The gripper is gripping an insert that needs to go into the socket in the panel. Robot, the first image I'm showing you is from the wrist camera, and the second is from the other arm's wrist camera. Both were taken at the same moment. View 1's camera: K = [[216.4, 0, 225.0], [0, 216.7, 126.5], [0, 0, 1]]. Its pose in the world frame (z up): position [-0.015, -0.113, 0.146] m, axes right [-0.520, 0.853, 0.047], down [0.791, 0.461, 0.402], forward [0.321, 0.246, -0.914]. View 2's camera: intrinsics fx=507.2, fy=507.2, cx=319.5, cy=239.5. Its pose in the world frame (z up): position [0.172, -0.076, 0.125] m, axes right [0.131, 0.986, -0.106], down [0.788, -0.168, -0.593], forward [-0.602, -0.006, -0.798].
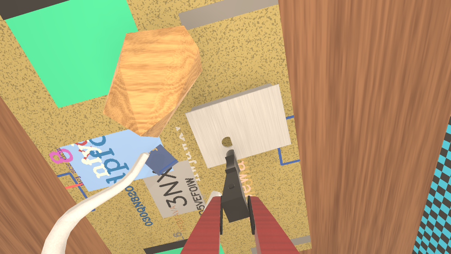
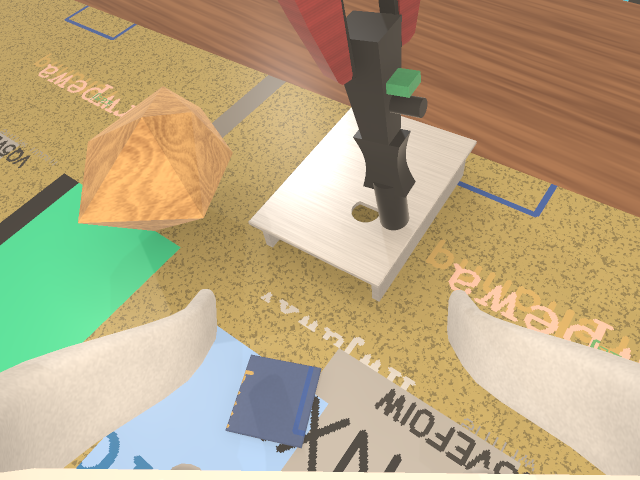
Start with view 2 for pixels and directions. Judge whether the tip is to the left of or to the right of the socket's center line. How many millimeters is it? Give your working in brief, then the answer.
Tip at (394, 219), socket at (365, 211)
Gap along the axis ≈ 1.9 mm
Pushed straight in, it lands at (394, 223)
Its miss has a component of 28.5 px to the right
Scale that way ≈ 2.78 px/mm
Offset = 28.5 / 2.78 = 10.3 mm
=> 10.3 mm right
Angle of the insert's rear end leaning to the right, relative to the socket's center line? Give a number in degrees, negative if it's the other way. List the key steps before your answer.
Tip at (394, 219)
50 mm back along its center line: (376, 102)
If it were straight, that would be at (396, 106)
The difference has a component of 20.0 px to the left
At about 3.62 px/mm, that's 20.0 / 3.62 = 5.5 mm
Its rear end leans asin(5.5 / 50) = 6° that way, so its tip points to the right
=> -6
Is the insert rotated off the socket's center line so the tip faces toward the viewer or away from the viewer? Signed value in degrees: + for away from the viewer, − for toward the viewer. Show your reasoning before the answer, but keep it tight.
If it were straight, the insert would be seen about 39° from end-on
It's seen about 42° from end-on
Its rear end leans 42 - 39 = 3° away from the viewer, so its tip points toward the viewer
=> -3
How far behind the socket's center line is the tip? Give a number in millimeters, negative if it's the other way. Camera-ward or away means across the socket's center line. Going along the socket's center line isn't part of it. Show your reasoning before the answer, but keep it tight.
View 2: tip at (394, 219), socket at (365, 211)
View 1: tip at (232, 154), socket at (227, 142)
Let g be the gap along the axis, d the offset away from view 2's camera, and s the offset to the right in view 2
s ≈ 10.3 mm
In view 2 it looks -3.7 mm out along the axis: 0.64 g + 0.77 d - 0.03 s = -3.7
In view 1 it looks 11.2 mm out along the axis: 0.47 g - 0.58 d + 0.66 s = 11.2
Solving: g = 1.9 mm, d = -6.0 mm
=> -6.0
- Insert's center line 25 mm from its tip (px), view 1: (233, 168)
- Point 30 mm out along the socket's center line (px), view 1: (230, 161)
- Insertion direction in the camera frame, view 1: [-0.05, -0.40, 0.91]
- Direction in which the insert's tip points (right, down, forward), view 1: [0.00, -0.30, 0.96]
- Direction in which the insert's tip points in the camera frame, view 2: [0.21, 0.63, 0.75]
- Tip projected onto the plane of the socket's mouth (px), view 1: (231, 153)
